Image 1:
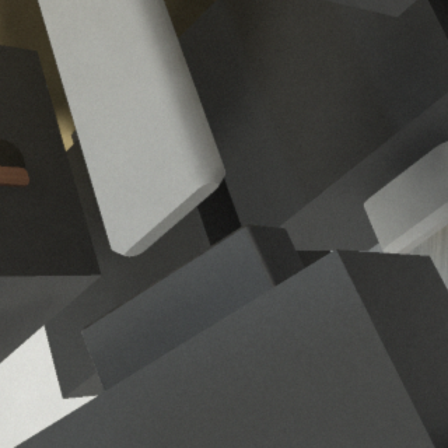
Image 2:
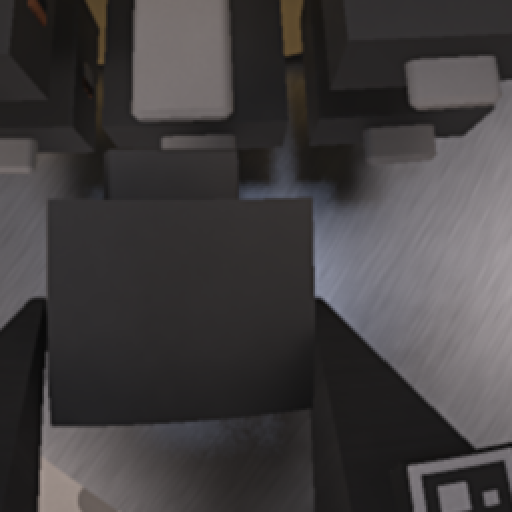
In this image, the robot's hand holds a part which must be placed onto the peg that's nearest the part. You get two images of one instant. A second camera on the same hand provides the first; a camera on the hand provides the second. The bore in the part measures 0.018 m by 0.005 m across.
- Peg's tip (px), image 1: [170, 220]
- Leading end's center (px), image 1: [183, 278]
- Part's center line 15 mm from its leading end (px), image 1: [243, 414]
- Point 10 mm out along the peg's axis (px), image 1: [199, 309]
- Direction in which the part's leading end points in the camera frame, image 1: [-0.43, -0.82, 0.38]
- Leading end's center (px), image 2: [170, 151]
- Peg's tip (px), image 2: [182, 118]
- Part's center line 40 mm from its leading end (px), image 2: [172, 379]
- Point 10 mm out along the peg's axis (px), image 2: [182, 175]
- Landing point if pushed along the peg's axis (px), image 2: [170, 121]
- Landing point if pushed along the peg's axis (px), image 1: [168, 231]
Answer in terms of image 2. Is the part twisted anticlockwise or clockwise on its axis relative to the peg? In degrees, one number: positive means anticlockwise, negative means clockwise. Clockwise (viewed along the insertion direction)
-17.0
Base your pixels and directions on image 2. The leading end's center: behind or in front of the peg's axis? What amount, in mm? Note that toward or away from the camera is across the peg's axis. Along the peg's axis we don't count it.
Behind, 2 mm
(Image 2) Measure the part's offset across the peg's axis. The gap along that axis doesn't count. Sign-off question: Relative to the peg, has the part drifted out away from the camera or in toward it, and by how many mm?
Out away from the camera, 2 mm
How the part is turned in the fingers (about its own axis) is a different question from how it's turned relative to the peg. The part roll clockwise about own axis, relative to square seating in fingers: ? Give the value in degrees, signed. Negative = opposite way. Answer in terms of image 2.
11.7
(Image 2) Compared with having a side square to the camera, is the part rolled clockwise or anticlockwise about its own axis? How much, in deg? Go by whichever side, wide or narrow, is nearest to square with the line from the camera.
Clockwise, 11.1 degrees
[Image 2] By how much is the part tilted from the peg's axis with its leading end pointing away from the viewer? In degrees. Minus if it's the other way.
-8.0
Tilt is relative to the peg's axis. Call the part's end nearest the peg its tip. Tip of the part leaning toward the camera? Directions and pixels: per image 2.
Yes
